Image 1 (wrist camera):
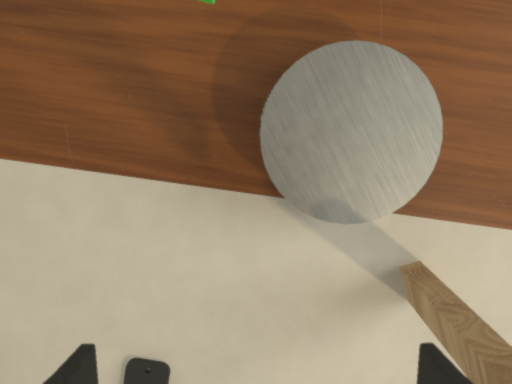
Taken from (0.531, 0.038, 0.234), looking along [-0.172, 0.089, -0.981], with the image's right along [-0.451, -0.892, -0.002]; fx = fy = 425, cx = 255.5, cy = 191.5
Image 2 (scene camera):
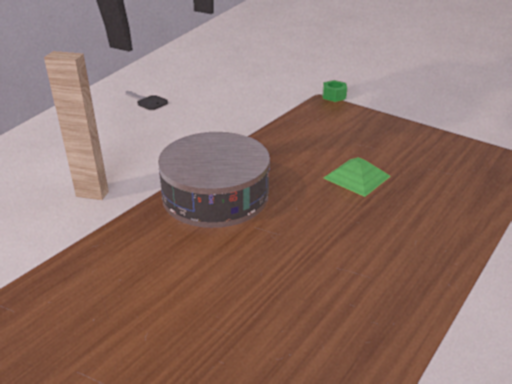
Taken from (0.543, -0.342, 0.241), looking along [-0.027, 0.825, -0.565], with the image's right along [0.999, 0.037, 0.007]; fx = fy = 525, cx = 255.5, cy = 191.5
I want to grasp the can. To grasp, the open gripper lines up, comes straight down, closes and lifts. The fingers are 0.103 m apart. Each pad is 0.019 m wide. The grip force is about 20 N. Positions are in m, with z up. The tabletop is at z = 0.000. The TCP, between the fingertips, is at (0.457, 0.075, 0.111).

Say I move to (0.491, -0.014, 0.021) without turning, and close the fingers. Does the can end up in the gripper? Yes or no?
No

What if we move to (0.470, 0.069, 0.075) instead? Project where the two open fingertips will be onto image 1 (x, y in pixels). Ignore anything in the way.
(125, 283) and (383, 282)
